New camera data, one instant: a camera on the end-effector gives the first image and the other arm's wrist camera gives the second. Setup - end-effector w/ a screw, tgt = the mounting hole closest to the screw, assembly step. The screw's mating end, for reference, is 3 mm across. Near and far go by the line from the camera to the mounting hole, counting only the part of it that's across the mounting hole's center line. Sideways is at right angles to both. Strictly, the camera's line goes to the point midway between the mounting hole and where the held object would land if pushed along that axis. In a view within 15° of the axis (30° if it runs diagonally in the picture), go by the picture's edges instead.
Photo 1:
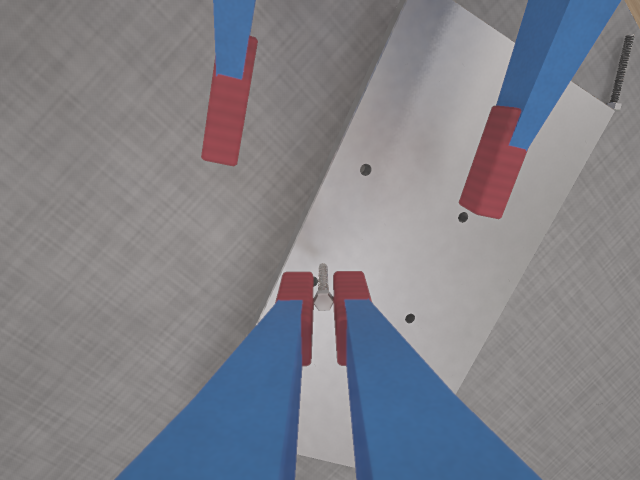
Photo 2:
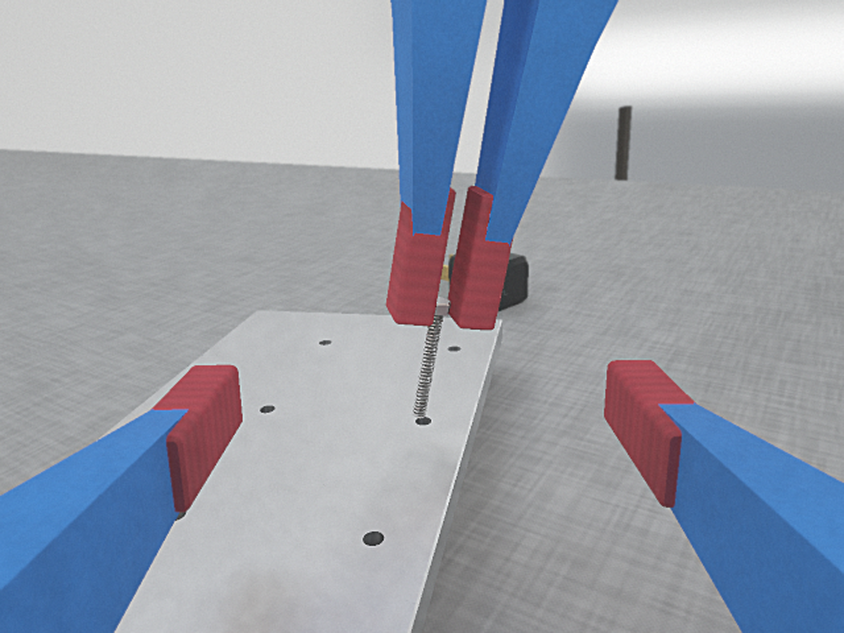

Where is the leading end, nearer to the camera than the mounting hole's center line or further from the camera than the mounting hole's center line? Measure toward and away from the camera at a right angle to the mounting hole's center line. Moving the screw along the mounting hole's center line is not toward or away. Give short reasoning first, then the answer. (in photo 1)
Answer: Photo 1: leading end at [323, 267], mounting hole at [312, 281]
Photo 2: leading end at [418, 415], mounting hole at [423, 421]
Let g be the gap along the axis, d the offset away from photo 1's camera, and s the offset to the right in photo 1
s ≈ 5.3 mm
In photo 1 it looks -2.3 mm out along the axis: 0.4 g + 0.91 d - 0.04 s = -2.3
In photo 2 it looks 1.3 mm out along the axis: 0.86 g + 0.39 d - 0.33 s = 1.3
Solving: g = 5.7 mm, d = -4.8 mm
Final answer: Nearer

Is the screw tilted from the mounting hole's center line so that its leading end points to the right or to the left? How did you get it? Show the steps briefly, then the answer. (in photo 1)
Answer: Leading end at [323, 267]
20 mm back along its center line: [323, 292]
If it were straight, that would be at [339, 291]
The difference has a component of 14.4 px to the left
At about 3.8 px/mm, that's 14.4 / 3.8 = 3.8 mm
Its back end leans asin(3.8 / 20) = 11° that way, so its leading end points to the right
Final answer: Right
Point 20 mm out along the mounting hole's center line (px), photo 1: [326, 307]
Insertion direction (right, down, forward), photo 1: [-0.21, -0.26, 0.94]
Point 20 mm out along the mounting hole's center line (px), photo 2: [418, 341]
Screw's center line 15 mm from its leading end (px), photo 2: [430, 351]
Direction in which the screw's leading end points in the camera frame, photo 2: [-0.16, 0.93, 0.32]
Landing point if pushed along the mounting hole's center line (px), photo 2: [420, 438]
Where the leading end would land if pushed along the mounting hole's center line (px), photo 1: [319, 261]

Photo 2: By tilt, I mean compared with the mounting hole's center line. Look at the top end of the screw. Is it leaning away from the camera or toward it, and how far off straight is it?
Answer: Away from the camera, 3 degrees

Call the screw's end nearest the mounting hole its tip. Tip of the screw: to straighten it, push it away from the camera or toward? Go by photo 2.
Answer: Away
